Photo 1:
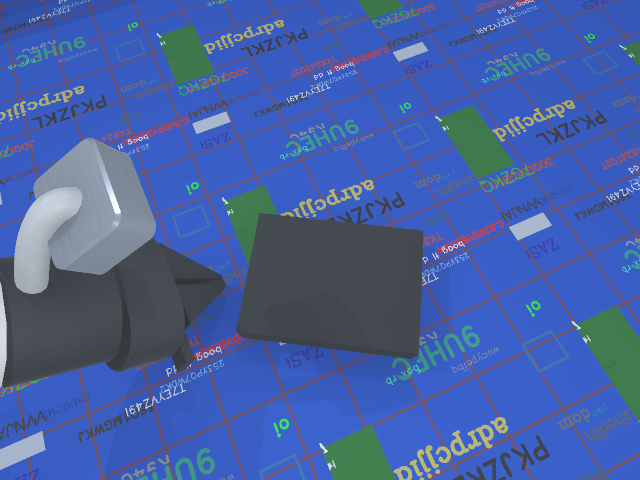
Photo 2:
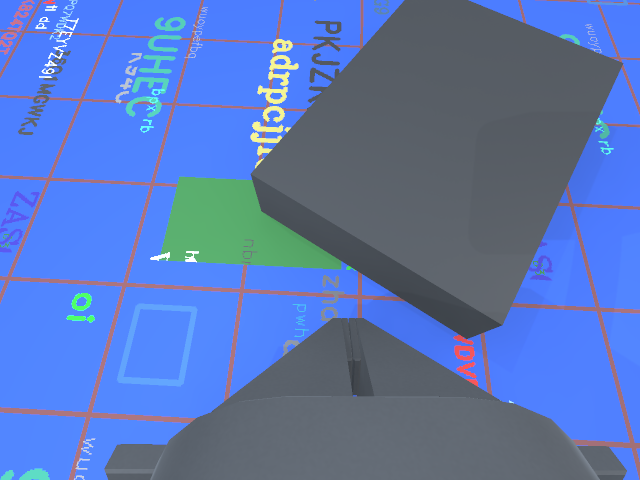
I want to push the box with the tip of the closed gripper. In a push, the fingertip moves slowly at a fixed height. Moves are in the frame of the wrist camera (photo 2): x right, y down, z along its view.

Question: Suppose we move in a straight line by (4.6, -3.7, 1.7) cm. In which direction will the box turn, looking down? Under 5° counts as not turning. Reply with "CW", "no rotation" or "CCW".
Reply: CCW

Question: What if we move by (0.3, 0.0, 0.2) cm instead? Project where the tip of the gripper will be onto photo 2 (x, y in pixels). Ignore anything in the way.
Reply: (354, 332)
